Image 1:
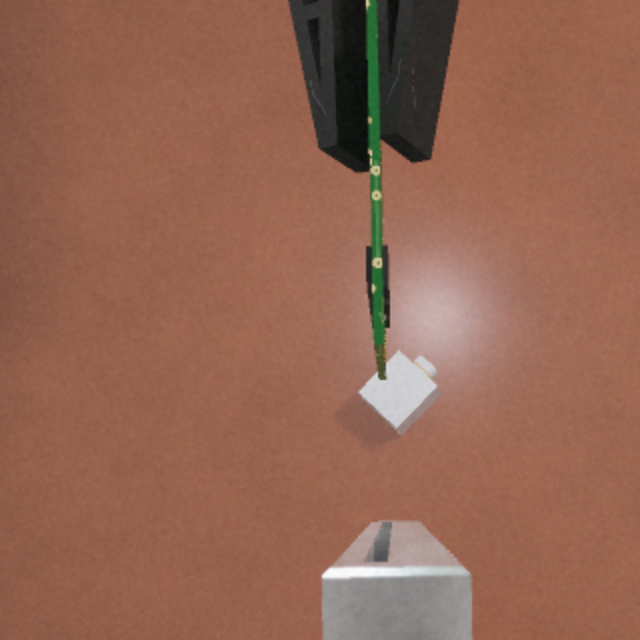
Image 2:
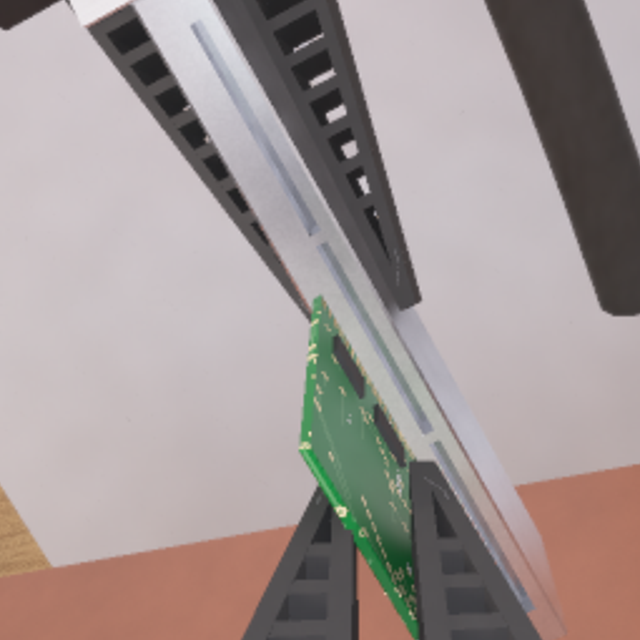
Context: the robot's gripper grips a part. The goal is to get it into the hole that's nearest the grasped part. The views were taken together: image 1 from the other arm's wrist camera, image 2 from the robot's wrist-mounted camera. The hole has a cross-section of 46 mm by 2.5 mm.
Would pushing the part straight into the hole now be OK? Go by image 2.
Yes. It's lined up and straight, so slide it straight in.

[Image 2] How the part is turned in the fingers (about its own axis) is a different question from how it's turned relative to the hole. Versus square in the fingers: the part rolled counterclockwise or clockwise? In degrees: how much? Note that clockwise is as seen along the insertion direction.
counterclockwise, 26 degrees
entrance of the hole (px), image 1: [383, 533]
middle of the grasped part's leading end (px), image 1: [380, 365]
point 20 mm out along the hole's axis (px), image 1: [382, 421]
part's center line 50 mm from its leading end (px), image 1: [375, 88]
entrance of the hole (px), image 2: [376, 341]
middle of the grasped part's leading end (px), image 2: [379, 402]
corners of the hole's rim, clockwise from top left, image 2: [315, 247], [327, 241], [434, 430], [423, 435]
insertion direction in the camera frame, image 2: [-0.01, -0.30, 0.95]
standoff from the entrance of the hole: 30 mm
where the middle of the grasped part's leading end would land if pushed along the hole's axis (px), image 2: [376, 340]
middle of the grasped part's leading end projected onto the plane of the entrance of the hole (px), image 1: [383, 533]
